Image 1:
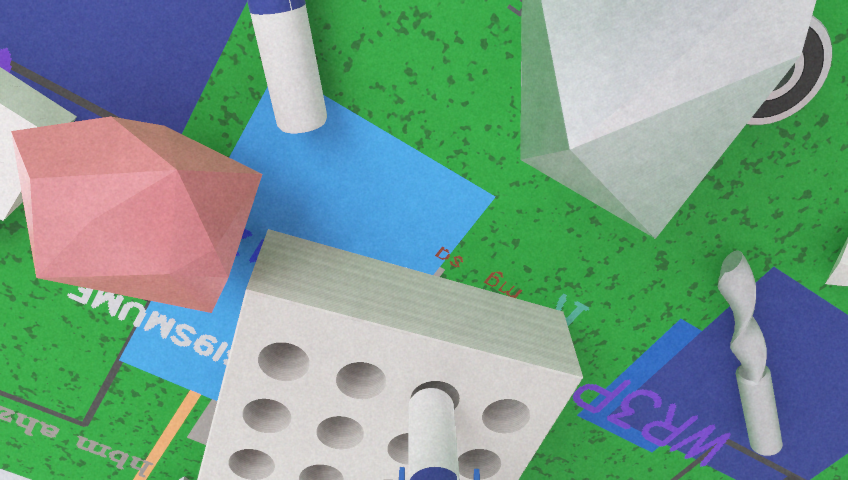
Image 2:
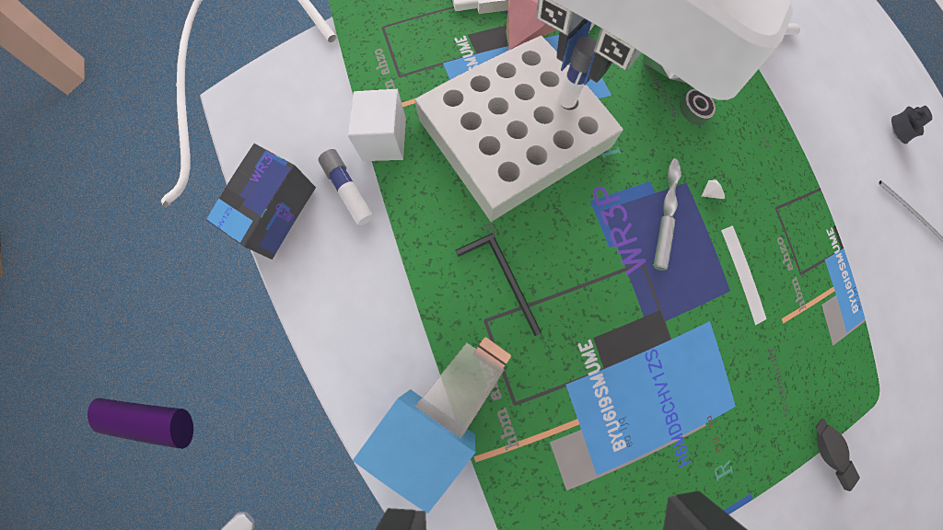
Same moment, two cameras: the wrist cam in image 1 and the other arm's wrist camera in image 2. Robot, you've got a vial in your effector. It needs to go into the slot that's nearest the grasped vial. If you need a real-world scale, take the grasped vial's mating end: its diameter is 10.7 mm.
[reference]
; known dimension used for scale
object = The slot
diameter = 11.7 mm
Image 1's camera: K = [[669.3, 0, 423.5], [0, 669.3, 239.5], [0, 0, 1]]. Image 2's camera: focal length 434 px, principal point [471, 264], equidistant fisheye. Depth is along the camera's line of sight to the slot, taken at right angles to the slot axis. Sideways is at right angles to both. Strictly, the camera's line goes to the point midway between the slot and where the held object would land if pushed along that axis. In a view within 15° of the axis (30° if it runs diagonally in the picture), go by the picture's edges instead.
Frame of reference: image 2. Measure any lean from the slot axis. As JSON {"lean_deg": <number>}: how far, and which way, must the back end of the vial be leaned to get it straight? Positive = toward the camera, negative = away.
{"lean_deg": 3}
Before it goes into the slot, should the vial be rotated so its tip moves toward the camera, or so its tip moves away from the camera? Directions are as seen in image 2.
It should be rotated so its tip moves away from the camera.
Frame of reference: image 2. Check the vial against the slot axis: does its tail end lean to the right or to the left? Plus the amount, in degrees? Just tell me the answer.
right, 1°
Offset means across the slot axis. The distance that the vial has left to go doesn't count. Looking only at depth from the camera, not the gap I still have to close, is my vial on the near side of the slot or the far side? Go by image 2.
It's on the near side.
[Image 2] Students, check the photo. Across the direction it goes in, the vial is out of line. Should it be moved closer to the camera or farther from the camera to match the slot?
Farther
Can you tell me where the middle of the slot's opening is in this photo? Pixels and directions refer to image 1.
[435, 399]
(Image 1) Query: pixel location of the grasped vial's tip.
[430, 403]
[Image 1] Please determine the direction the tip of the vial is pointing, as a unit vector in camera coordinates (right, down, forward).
[-0.02, -0.48, 0.87]
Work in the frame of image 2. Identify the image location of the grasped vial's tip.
[566, 101]
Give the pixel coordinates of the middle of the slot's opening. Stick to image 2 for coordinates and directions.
[568, 101]
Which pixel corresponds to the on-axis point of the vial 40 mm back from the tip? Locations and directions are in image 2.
[584, 58]
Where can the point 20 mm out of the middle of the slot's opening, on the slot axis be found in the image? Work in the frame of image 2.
[576, 82]
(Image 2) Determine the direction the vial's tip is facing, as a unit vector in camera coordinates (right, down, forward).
[-0.04, 0.21, 0.98]
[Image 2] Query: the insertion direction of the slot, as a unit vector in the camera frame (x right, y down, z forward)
[0.00, 0.18, 0.98]
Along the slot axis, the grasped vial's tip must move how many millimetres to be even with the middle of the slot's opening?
0.4 mm
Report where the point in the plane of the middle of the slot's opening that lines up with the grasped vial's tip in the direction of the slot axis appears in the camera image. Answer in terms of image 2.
[566, 101]
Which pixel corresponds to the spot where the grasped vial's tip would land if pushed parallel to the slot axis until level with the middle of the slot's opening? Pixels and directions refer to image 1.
[430, 402]
